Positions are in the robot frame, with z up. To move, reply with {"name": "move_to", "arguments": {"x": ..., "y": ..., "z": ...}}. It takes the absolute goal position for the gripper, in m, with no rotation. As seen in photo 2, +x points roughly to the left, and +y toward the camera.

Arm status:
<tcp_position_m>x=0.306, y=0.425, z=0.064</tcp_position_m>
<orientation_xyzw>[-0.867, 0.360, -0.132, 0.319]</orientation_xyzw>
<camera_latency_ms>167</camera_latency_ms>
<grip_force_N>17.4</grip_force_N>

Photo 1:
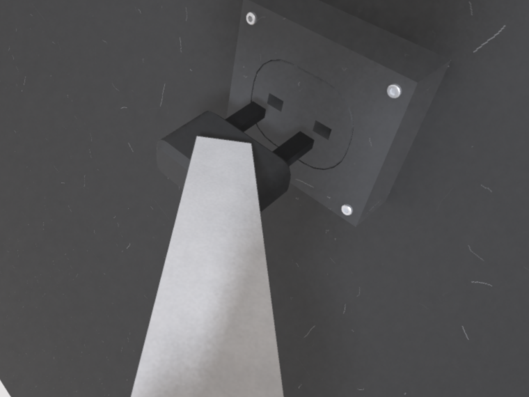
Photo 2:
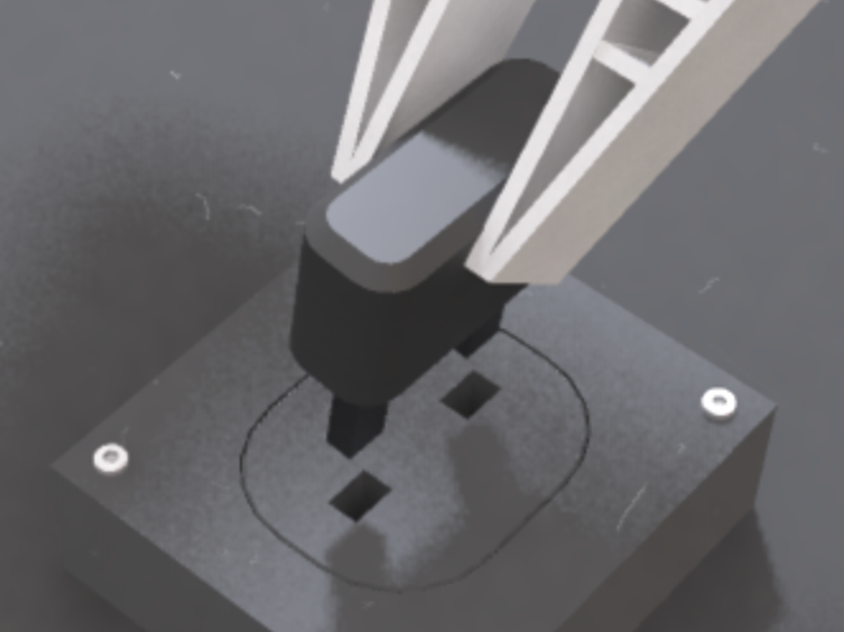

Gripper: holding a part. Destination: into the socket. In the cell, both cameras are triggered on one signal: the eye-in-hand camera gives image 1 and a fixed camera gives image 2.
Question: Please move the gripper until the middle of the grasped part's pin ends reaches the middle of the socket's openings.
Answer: {"name": "move_to", "arguments": {"x": 0.305, "y": 0.426, "z": 0.054}}
